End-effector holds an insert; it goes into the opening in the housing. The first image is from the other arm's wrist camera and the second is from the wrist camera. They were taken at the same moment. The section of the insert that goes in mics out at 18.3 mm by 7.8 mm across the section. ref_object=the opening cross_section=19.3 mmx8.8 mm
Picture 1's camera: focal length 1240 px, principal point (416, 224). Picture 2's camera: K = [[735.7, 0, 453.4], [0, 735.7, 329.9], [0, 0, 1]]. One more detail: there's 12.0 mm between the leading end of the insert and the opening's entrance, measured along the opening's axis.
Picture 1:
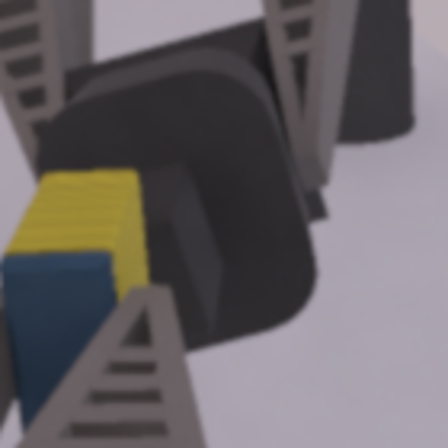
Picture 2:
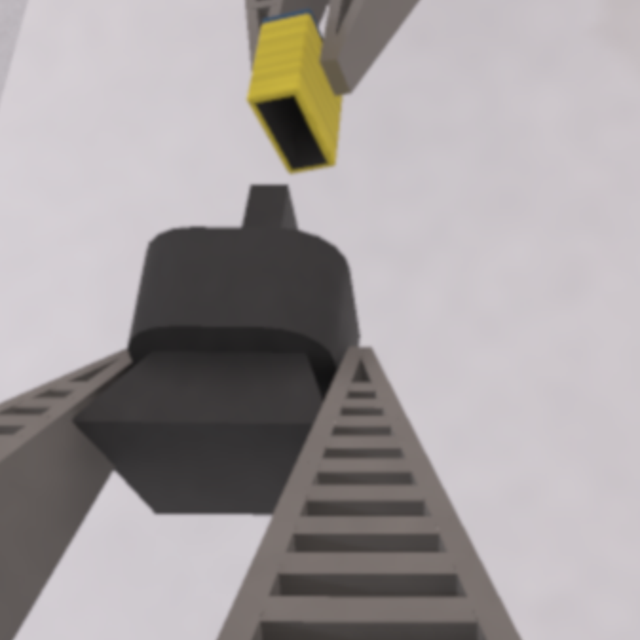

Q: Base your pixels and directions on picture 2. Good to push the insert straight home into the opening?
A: No. Roll the insert 14.0 deg counterclockwise, as seen from its rear end. Move the insert 0.7 mm right and 11.9 mm to the near side. Then push it straight in.
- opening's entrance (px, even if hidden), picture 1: (99, 253)
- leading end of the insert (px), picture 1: (165, 283)
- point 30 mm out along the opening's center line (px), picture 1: (125, 174)
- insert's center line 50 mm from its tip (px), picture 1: (194, 165)
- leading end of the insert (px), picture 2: (277, 213)
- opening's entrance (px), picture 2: (293, 134)
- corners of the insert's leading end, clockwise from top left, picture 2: (252, 183), (288, 184), (301, 239), (268, 239)
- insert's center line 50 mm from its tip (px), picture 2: (240, 422)
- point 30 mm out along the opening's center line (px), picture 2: (276, 243)
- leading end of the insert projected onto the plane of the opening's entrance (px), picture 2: (283, 173)
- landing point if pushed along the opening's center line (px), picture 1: (157, 321)
